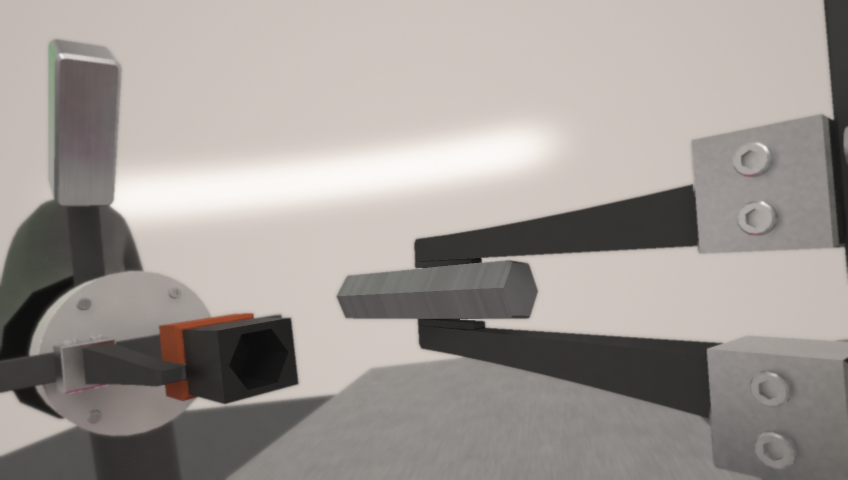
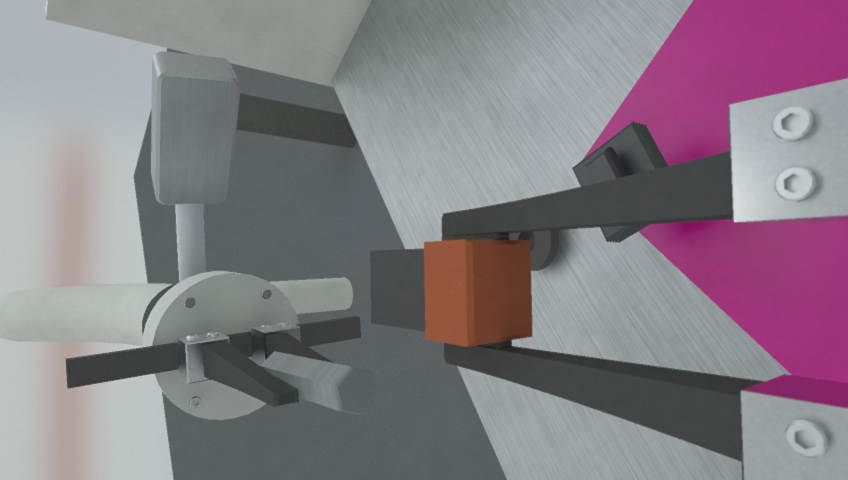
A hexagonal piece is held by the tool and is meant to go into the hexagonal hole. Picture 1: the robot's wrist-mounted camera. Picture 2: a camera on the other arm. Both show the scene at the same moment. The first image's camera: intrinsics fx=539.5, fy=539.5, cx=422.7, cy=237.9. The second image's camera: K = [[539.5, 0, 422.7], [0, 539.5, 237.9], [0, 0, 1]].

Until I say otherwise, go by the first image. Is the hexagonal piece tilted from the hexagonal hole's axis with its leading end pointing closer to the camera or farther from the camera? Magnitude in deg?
Closer, 3 degrees

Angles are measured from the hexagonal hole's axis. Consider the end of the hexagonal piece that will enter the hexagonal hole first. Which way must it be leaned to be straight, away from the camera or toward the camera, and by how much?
Away from the camera, 3°

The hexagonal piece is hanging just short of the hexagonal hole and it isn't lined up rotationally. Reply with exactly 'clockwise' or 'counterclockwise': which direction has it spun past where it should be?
clockwise

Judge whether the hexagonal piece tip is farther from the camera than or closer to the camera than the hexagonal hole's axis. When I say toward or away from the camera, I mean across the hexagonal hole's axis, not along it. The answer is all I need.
Farther

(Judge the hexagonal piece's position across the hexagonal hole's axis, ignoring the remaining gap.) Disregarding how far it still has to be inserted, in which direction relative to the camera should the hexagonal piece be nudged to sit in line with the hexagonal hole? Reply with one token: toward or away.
toward

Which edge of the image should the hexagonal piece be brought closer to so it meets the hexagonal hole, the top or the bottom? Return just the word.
bottom

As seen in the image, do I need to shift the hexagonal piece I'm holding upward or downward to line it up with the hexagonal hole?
downward
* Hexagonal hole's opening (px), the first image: (259, 358)
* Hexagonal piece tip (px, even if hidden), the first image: (354, 297)
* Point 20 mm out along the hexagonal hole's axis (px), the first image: (298, 362)
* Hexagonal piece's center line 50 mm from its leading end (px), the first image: (493, 290)
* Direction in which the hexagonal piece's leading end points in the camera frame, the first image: [-0.70, 0.11, 0.70]
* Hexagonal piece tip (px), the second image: (357, 391)
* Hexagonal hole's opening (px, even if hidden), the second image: (397, 285)
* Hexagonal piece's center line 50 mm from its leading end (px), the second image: (285, 372)
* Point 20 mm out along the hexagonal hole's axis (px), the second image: (360, 283)
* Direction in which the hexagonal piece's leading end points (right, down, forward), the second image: [0.60, -0.09, -0.80]
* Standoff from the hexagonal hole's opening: 3 mm
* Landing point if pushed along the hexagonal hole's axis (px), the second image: (363, 393)
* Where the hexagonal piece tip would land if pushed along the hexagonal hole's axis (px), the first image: (348, 297)
